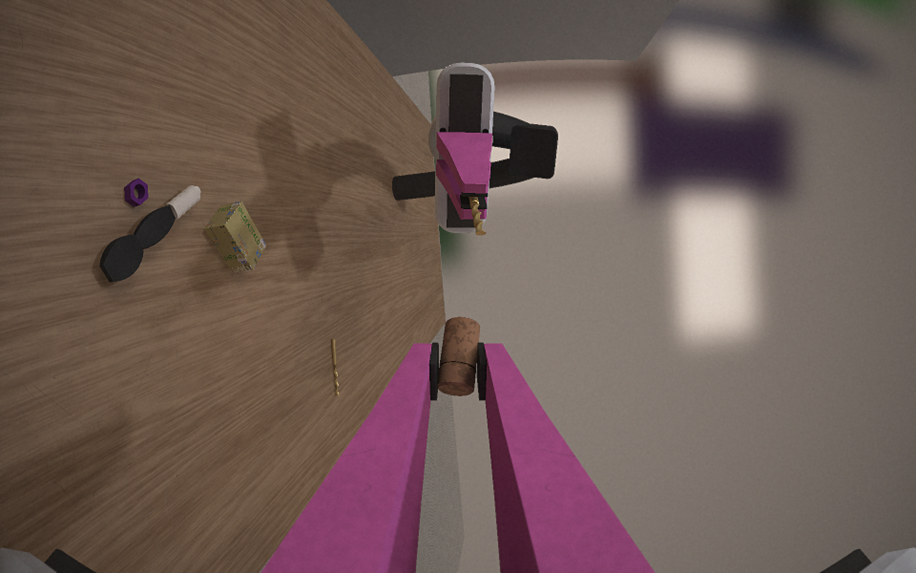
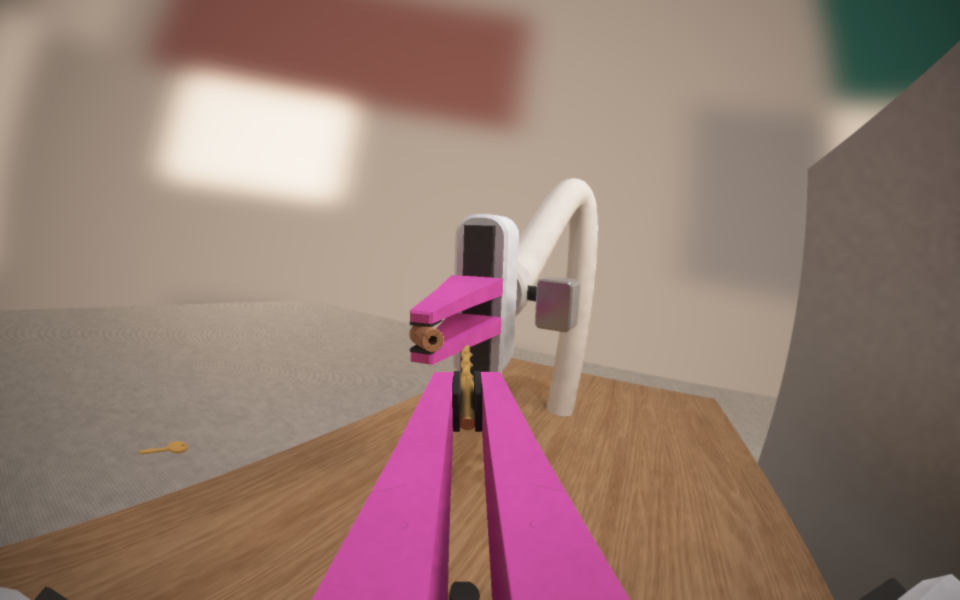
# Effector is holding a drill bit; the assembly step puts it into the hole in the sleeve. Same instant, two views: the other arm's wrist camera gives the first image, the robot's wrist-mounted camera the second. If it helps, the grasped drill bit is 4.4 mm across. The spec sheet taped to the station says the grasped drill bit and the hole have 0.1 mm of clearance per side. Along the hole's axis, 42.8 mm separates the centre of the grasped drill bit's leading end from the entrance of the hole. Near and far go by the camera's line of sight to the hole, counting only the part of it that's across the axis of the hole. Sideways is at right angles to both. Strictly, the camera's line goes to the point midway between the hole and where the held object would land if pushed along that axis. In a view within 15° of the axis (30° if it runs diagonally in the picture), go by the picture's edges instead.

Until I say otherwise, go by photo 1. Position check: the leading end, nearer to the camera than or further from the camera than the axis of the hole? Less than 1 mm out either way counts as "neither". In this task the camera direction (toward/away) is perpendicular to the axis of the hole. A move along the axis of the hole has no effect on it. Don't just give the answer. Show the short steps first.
Photo 1: leading end at [480, 233], hole at [462, 325]
Photo 2: leading end at [467, 349], hole at [433, 340]
Let g be the gap along the axis, d the offset away from photo 1's camera, and s the offset to the right in photo 1
s ≈ 3.1 mm
In photo 1 it looks 37.7 mm out along the axis: 0.88 g - 0.48 d + 0.01 s = 37.7
In photo 2 it looks 14.2 mm out along the axis: 0.36 g - 0.79 d - 0.49 s = 14.2
Solving: g = 42.5 mm, d = -0.5 mm
So: neither
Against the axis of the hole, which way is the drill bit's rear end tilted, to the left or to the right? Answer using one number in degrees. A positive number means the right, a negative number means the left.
-7
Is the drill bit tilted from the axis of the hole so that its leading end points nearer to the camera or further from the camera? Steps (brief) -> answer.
Leading end at [480, 233]
30 mm back along its center line: [475, 207]
If it were straight, that would be at [485, 185]
The difference has a component of 18.9 px further from the camera
At about 1.57 px/mm, that's 18.9 / 1.57 = 12.0 mm
Its rear end leans asin(12.0 / 30) = 24° that way, so its leading end points nearer to the camera
So: Nearer
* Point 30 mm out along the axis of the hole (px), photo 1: [470, 257]
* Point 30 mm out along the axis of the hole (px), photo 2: [455, 351]
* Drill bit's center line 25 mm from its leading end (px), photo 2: [467, 373]
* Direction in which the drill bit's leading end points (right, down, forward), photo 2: [-0.03, -0.22, 0.98]
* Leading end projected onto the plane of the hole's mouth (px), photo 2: [433, 334]
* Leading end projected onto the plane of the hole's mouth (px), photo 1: [471, 325]
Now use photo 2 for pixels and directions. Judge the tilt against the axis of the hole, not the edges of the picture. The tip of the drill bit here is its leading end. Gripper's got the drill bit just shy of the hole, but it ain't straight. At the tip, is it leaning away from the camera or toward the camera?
Away
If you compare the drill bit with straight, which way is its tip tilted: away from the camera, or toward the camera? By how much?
Away from the camera, 17 degrees
